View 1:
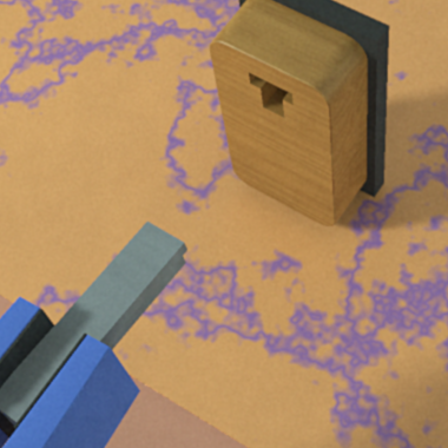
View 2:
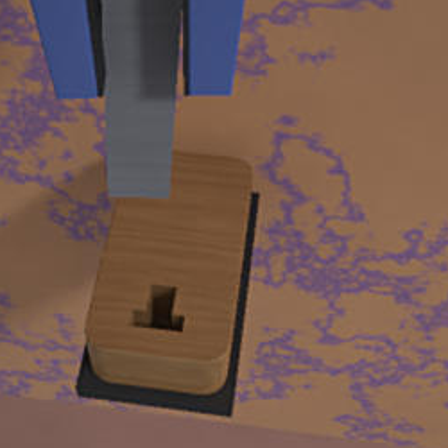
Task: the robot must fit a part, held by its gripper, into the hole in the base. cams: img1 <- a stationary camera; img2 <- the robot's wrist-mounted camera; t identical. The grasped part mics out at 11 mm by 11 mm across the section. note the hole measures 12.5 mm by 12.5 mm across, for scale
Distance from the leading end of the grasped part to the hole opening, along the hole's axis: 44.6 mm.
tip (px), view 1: [172, 245]
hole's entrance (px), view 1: [272, 98]
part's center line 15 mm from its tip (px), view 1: [128, 296]
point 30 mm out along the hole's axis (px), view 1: [199, 190]
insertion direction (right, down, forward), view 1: [0.55, -0.71, 0.44]
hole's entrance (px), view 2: [159, 306]
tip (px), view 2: [139, 175]
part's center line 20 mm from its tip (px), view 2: [141, 94]
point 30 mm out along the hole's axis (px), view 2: [157, 226]
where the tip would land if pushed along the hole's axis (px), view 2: [147, 304]
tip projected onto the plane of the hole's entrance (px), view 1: [282, 103]

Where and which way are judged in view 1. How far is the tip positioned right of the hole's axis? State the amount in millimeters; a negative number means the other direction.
2.7

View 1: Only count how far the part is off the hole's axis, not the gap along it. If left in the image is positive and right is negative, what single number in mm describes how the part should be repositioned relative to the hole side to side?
+2.7 mm

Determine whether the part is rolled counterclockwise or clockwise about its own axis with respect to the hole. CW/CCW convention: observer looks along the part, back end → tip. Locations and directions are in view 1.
counterclockwise

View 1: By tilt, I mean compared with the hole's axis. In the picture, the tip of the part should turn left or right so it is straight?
left

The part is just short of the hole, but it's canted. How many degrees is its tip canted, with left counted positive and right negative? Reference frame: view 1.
-3°

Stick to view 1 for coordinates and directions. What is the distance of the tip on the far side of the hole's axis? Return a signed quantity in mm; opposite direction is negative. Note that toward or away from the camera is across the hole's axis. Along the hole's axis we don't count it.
-1.1

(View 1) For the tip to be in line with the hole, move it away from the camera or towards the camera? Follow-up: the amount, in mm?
1.1 mm away

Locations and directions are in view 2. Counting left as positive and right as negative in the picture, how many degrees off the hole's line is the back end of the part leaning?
-3°

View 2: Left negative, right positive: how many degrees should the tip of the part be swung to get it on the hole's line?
3°

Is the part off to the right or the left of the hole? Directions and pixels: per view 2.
It's off to the left.

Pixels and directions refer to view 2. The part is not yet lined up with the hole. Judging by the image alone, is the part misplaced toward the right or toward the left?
Toward the left
